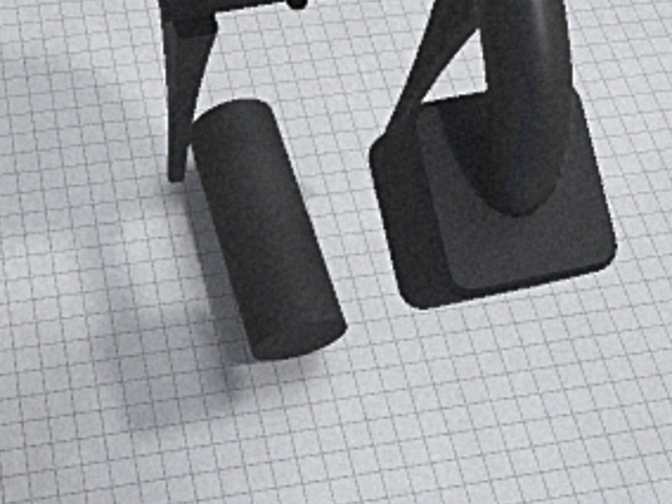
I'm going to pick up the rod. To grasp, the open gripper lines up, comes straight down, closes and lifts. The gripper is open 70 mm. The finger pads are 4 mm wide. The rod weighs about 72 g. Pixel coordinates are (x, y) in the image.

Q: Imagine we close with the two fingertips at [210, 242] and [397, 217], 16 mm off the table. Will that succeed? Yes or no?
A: Yes
